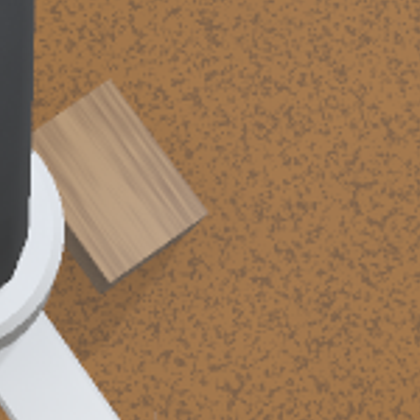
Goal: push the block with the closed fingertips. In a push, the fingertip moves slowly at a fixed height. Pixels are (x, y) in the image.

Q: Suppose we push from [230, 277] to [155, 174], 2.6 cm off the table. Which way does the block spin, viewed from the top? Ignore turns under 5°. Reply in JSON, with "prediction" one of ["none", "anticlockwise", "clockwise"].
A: {"prediction": "anticlockwise"}
